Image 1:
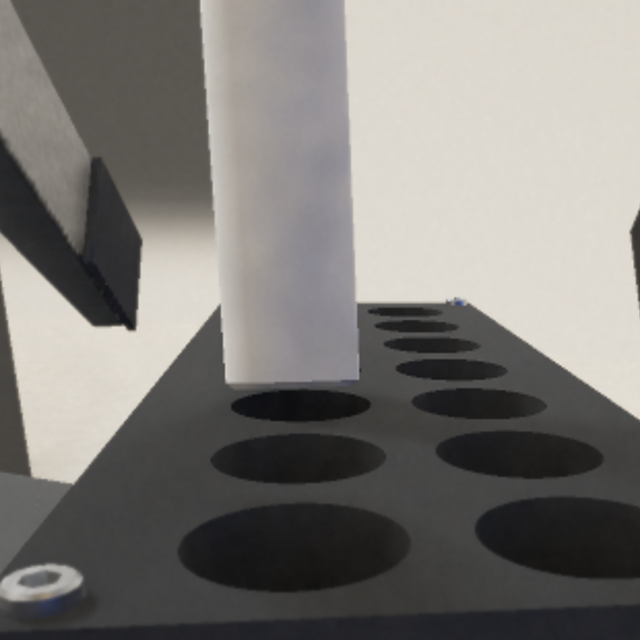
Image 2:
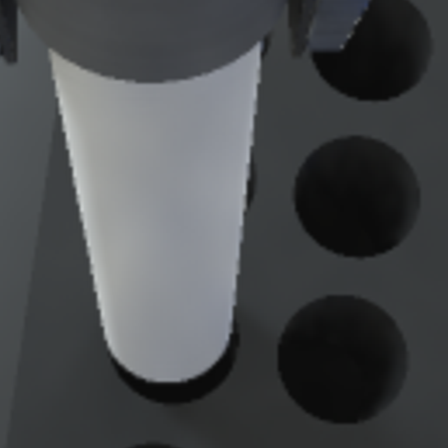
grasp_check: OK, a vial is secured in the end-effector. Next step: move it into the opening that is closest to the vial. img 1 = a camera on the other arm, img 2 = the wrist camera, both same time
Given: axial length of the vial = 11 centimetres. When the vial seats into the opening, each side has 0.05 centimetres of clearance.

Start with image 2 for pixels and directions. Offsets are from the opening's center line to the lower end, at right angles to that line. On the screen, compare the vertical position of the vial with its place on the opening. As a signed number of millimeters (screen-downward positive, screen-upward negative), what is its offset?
-2.3 mm
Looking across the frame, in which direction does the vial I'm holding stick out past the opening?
To the left.
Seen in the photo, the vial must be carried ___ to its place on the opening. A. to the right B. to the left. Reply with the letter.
A
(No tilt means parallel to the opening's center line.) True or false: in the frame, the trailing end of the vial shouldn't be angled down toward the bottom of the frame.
False
